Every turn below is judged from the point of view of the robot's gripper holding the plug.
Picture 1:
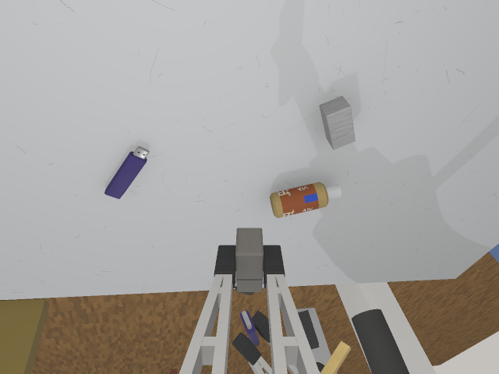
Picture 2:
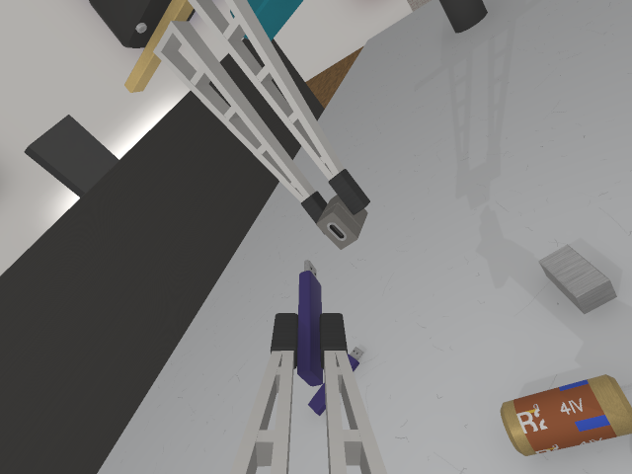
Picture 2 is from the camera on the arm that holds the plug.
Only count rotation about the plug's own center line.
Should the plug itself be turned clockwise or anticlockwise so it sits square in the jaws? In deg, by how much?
25° clockwise
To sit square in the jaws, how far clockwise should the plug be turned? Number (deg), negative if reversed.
25
